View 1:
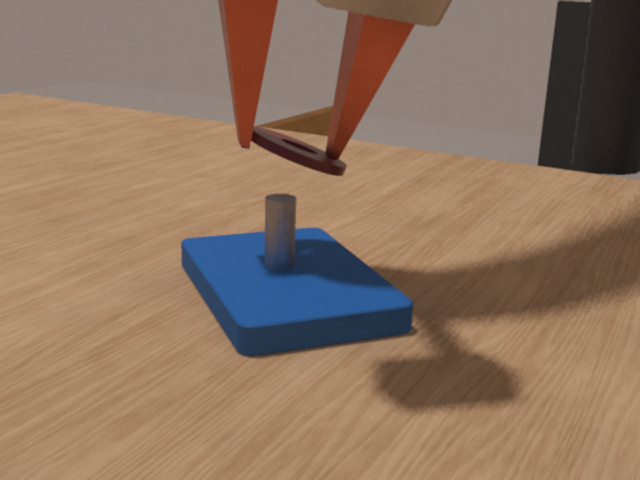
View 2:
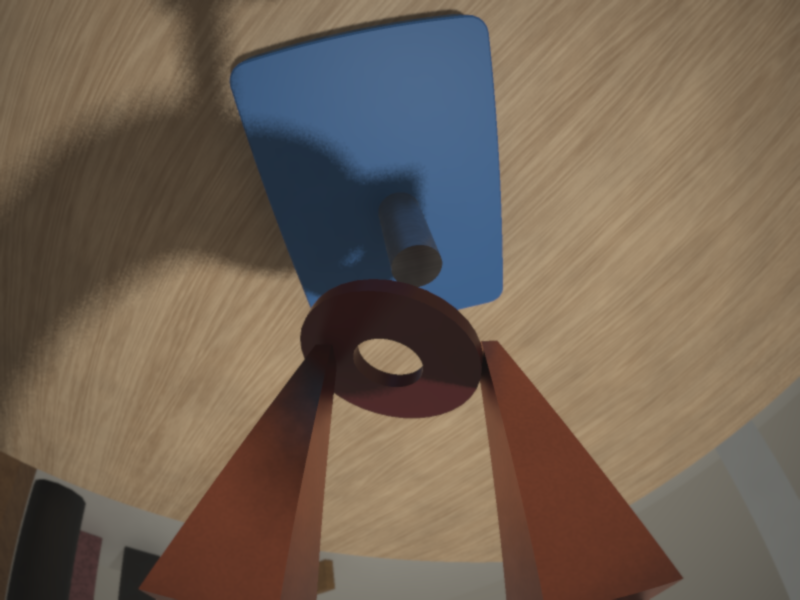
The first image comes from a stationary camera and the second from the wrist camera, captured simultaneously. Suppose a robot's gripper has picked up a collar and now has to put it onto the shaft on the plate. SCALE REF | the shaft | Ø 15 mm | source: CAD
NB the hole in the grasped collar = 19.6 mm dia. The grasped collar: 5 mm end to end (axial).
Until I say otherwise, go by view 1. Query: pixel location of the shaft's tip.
(280, 197)

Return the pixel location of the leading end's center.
(295, 155)

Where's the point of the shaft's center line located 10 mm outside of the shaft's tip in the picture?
(281, 177)

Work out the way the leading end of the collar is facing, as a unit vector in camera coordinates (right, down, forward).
[-0.38, 0.90, 0.21]

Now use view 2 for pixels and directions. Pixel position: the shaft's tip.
(417, 266)

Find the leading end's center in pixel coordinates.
(391, 351)

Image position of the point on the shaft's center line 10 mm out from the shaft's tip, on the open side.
(423, 288)

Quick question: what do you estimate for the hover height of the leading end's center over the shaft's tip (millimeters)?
16.8 mm

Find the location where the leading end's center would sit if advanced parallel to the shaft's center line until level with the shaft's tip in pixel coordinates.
(384, 312)

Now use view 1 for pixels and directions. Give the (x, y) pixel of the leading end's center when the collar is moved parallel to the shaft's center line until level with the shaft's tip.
(294, 188)

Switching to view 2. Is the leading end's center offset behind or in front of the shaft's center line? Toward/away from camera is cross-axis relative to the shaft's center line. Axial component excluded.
Behind

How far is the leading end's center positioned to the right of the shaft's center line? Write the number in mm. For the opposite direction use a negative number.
-12.8

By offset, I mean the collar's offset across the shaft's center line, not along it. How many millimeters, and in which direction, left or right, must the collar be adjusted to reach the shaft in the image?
12.8 mm, right

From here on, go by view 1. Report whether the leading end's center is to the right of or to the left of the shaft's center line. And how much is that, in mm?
Right, 6.8 mm
